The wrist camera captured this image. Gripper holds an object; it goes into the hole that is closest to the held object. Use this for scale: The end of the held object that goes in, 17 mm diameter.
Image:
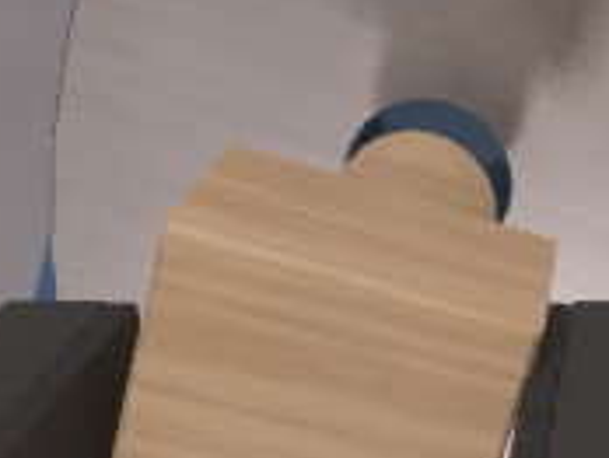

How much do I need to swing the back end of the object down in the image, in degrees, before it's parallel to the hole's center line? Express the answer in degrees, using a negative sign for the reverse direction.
-2
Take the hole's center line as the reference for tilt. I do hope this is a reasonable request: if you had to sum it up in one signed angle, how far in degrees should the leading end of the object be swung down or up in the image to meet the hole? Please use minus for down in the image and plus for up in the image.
-2°
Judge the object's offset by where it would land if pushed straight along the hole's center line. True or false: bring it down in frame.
True
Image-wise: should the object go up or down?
Down
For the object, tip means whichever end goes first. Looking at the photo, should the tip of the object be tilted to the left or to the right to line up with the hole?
To the right.
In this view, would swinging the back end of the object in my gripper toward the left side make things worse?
No
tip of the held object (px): (415, 210)
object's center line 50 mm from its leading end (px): (333, 394)
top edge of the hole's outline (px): (423, 98)
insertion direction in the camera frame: [0.01, -0.33, 0.94]
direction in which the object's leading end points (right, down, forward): [-0.02, -0.36, 0.93]
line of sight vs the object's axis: 18°
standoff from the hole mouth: 16.2 mm
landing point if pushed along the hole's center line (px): (437, 174)
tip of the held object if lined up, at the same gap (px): (404, 219)
